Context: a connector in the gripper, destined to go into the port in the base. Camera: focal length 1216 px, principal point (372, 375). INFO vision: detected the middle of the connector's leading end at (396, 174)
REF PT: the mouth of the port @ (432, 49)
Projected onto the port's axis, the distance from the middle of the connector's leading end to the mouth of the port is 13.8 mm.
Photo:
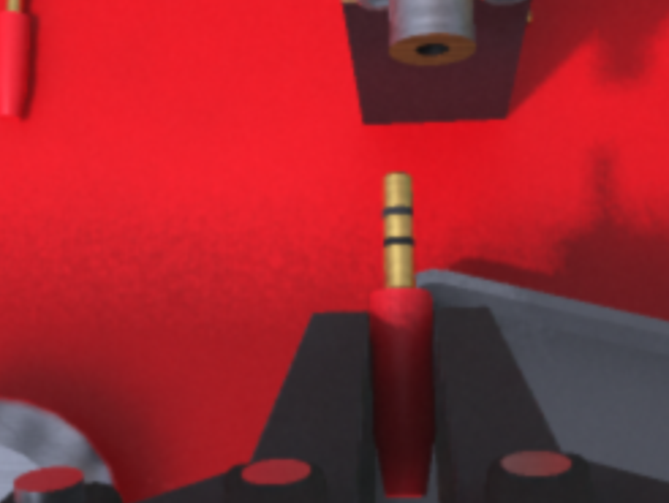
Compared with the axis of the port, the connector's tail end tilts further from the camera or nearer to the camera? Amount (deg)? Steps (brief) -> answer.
If it were straight, the connector would be seen about 75° from end-on
It's seen about 72° from end-on
Its tail end leans 75 - 72 = 3° nearer to the camera, so its tip points further from the camera
=> nearer, 3°
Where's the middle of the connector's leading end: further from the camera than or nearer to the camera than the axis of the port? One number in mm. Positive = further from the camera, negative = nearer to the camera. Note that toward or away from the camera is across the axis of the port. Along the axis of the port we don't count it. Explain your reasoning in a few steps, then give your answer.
Tip at (396, 174), port at (432, 49)
Gap along the axis ≈ 13.8 mm
Pushed straight in, it lands at (393, 57)
Its miss has a component of 6.0 px further from the camera
Scale that way ≈ 3.15 px/mm
Offset = 6.0 / 3.15 = 1.9 mm
=> 1.9
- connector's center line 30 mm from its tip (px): (404, 435)
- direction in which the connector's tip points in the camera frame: [-0.03, -0.99, 0.14]
